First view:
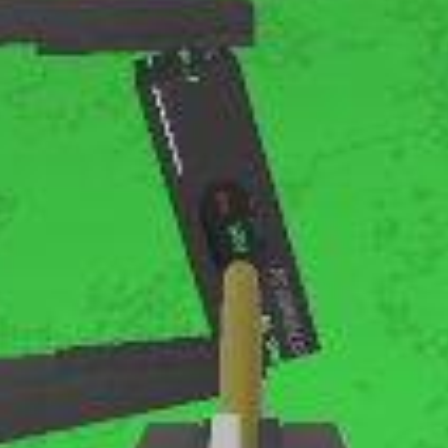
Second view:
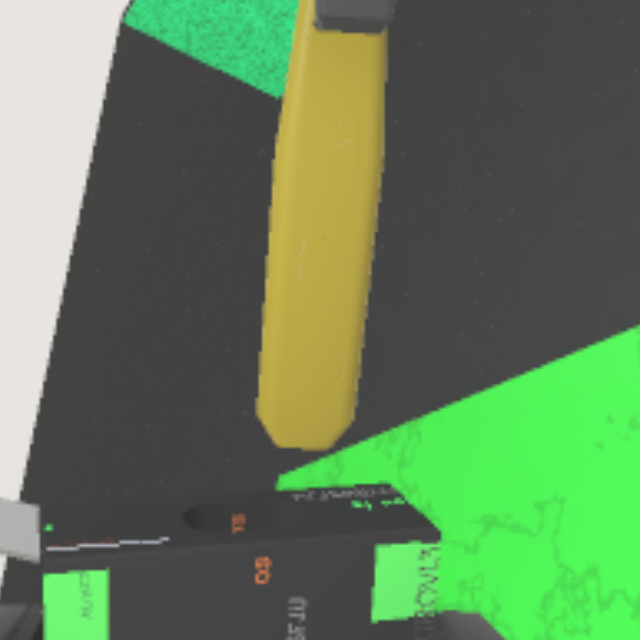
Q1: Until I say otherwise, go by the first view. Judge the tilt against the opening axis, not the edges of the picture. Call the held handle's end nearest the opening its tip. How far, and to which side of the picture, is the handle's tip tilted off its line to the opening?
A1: 6° to the right
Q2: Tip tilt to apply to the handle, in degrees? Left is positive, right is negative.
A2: +6°
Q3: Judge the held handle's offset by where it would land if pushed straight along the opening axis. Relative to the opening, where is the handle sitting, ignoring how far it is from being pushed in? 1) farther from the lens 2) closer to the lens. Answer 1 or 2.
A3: 1
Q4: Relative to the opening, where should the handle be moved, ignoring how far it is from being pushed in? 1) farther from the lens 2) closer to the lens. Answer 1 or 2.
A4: 2
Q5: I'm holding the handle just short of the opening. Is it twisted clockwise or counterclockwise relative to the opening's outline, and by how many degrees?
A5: Clockwise, 11 degrees.
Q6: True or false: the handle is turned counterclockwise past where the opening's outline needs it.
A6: False
